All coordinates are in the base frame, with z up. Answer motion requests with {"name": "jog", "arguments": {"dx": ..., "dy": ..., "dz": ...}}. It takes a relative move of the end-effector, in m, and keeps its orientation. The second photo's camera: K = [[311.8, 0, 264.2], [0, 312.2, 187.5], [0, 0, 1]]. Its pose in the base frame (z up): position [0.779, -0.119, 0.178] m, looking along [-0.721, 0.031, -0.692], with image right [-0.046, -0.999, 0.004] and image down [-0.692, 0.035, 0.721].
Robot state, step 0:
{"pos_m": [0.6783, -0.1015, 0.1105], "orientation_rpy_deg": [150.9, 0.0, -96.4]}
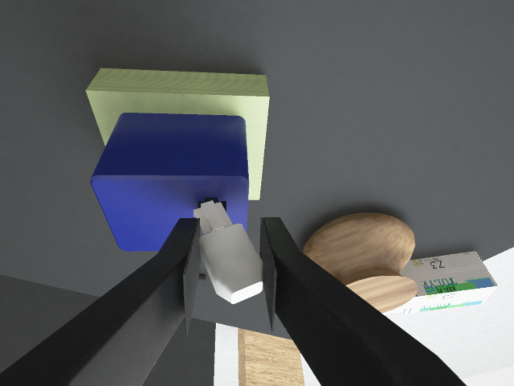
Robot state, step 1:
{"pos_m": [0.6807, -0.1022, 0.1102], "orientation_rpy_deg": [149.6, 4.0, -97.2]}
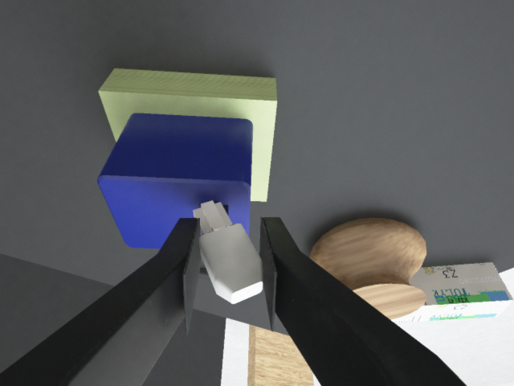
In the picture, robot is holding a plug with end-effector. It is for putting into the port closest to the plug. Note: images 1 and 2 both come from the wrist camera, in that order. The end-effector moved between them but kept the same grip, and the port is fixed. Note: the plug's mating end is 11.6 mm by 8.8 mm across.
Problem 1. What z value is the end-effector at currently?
0.1102
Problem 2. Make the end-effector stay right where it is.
{"name": "jog", "arguments": {"dx": 0.0000, "dy": 0.0000, "dz": 0.0000}}
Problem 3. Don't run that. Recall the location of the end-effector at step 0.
[0.6783, -0.1015, 0.1105]
